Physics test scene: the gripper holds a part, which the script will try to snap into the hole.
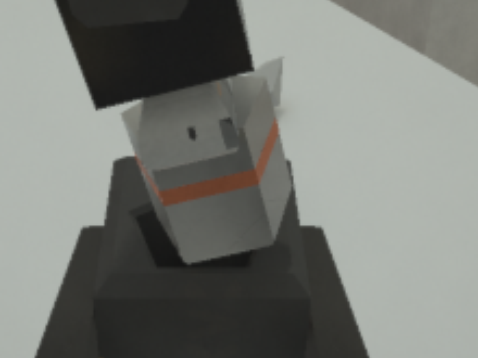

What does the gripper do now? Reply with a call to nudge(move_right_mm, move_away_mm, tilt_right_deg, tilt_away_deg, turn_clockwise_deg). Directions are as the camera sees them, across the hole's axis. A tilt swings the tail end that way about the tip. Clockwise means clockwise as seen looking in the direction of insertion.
nudge(-3.7, 5.1, 15, -2, 2)
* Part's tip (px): (226, 219)
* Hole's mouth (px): (201, 225)
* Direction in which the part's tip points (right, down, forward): [0.25, 0.80, 0.54]
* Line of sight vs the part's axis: 55.3°
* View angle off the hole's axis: 51.8°
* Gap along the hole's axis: 5.2 mm
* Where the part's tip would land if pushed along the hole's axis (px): (226, 247)
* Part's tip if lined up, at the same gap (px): (201, 198)
